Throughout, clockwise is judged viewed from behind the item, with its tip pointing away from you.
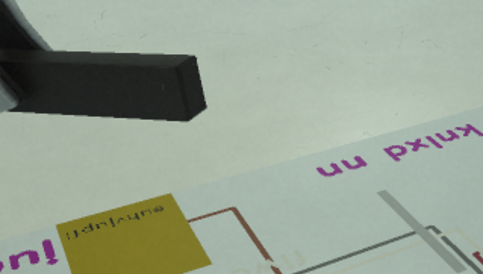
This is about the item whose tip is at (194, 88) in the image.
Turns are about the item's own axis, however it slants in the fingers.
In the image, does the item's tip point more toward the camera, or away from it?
Toward

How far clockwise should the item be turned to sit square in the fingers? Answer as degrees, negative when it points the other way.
14.0
